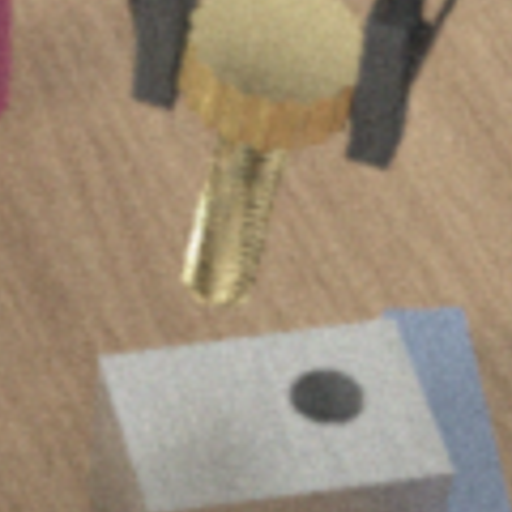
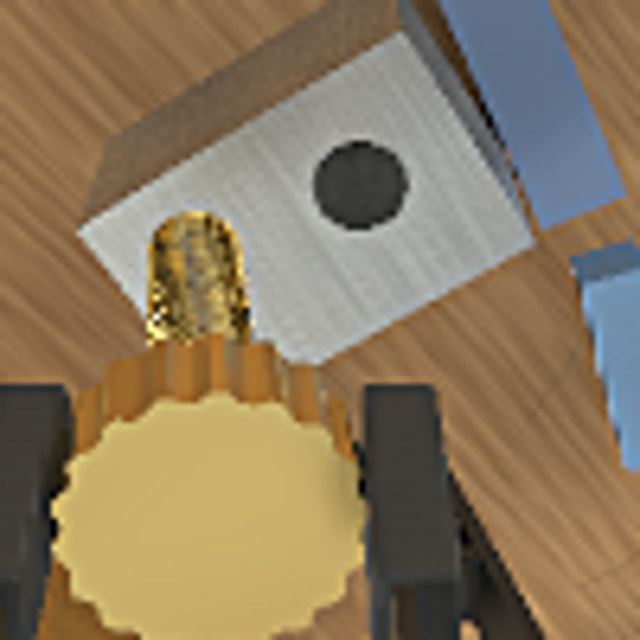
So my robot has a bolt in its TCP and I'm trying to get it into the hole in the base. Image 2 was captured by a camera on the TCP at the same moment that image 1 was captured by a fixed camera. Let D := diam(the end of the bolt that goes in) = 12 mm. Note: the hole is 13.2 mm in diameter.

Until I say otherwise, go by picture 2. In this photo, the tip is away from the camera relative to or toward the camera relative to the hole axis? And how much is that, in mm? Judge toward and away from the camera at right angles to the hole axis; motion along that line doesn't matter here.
Away, 1 mm
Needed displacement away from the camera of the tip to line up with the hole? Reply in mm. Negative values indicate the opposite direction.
-1
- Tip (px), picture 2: [194, 252]
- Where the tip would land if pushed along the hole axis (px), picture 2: [204, 190]
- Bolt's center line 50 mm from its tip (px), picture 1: [269, 76]
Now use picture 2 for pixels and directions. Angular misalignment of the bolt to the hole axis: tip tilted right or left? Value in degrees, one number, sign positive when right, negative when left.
-5
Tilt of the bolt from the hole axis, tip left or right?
Left
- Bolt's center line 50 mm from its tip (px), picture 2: [208, 479]
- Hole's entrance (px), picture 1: [327, 396]
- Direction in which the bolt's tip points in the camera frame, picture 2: [-0.09, -0.54, 0.84]
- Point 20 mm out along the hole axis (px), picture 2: [366, 247]
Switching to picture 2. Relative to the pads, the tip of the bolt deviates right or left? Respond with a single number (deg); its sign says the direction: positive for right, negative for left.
-5
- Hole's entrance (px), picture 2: [360, 186]
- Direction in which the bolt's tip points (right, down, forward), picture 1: [-0.05, 0.66, 0.75]
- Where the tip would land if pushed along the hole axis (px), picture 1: [208, 364]
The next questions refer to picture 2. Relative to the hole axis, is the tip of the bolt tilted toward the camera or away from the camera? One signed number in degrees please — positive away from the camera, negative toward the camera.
0
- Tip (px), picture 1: [217, 283]
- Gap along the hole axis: 20 mm
